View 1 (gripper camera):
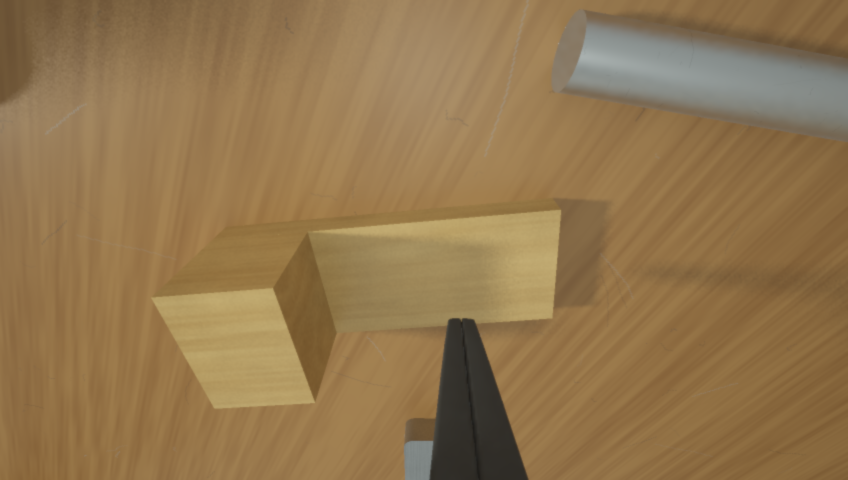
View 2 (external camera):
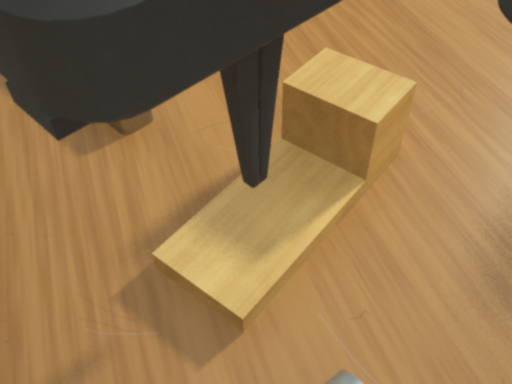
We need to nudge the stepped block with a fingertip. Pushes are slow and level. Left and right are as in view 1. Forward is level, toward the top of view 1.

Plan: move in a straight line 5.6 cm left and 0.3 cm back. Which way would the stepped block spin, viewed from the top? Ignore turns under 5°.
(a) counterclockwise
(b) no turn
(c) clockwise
b

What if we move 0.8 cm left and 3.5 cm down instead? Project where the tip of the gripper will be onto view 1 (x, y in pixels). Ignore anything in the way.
(433, 260)

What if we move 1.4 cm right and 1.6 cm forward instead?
(513, 278)
